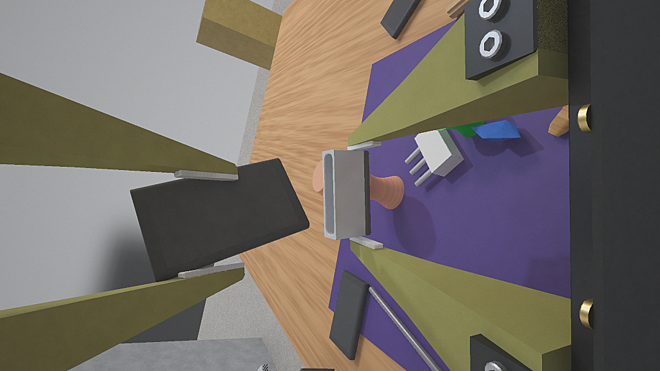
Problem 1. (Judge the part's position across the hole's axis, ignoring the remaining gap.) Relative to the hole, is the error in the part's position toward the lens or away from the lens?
Away from the lens
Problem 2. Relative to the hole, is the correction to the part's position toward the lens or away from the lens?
Toward the lens
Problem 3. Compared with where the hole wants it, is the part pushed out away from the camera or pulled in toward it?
Pushed out
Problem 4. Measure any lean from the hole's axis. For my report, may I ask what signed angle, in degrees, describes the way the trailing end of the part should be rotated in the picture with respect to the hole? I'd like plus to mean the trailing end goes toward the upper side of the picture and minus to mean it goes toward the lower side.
+12°
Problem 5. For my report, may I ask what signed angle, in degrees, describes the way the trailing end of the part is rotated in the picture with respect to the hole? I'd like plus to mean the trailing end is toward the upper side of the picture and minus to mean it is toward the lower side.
-12°
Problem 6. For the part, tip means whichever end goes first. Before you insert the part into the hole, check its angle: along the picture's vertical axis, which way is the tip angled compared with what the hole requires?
Up
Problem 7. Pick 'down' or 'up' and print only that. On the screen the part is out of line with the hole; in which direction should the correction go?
down
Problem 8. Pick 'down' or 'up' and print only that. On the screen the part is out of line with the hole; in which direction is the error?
up
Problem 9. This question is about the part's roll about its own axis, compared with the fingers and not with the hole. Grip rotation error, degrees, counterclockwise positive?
+18°
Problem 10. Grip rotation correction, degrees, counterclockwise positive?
-18°
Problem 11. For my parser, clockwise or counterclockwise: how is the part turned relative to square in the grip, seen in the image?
counterclockwise
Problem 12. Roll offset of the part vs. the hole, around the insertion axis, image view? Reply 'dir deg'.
ccw 28
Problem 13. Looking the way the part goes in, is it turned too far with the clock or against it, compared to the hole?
Against it
